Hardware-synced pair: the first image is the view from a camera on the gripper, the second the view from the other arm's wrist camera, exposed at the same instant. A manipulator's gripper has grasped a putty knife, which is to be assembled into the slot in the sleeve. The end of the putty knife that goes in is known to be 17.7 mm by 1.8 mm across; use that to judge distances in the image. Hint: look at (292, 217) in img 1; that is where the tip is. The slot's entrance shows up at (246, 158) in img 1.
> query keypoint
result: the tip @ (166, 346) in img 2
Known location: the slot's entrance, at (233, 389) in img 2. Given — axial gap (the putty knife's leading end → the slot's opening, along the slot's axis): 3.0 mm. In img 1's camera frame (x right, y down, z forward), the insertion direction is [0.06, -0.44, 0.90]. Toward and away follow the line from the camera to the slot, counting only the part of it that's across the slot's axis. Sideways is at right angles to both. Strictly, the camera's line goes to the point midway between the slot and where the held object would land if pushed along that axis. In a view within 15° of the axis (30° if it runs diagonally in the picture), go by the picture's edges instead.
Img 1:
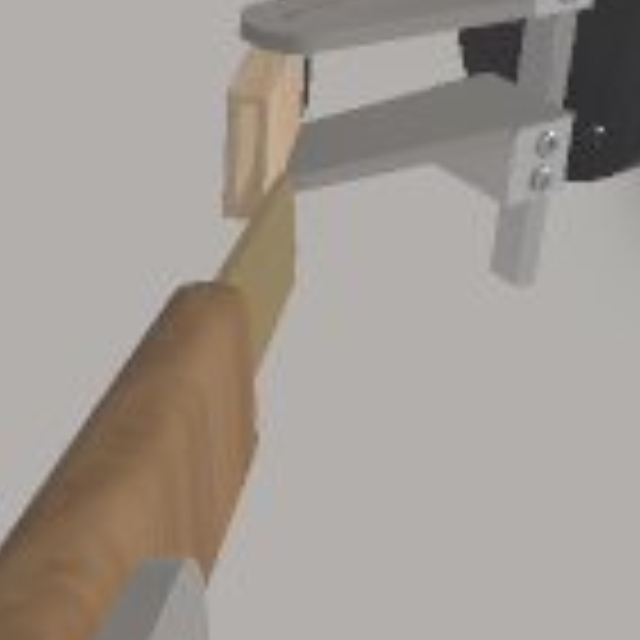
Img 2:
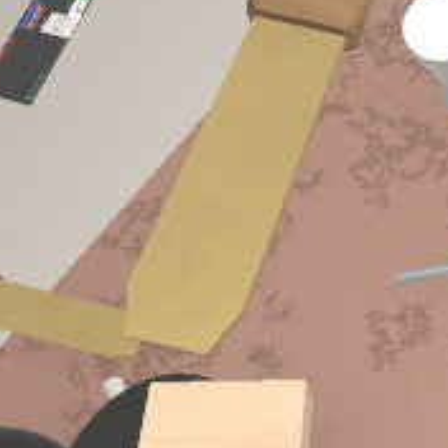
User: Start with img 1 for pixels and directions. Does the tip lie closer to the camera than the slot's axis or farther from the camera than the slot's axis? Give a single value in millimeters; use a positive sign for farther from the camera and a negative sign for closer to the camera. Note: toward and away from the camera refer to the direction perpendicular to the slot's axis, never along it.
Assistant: +5.6

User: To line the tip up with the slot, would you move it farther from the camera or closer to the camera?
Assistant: Closer

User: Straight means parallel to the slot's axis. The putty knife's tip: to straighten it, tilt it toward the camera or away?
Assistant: Toward, by 12°.

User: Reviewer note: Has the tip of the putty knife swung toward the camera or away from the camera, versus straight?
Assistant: The tip has swung 12° away from the camera.

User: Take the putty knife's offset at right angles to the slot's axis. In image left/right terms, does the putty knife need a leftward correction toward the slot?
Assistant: Yes

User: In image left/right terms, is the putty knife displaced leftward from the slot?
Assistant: No

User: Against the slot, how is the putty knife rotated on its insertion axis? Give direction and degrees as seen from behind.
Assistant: Anticlockwise 8°

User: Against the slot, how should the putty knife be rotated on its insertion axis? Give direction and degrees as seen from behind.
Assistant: Clockwise 8°
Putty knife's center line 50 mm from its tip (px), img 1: (242, 317)
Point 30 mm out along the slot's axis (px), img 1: (208, 245)
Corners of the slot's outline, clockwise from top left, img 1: (240, 103), (257, 106), (251, 210), (235, 208)
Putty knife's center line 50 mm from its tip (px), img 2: (270, 99)
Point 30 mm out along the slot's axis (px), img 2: (253, 229)
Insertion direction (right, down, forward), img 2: [0.00, 0.85, -0.53]
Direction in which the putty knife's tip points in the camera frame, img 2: [-0.21, 0.84, -0.50]
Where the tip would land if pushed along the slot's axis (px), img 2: (162, 365)
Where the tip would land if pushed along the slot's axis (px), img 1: (294, 209)
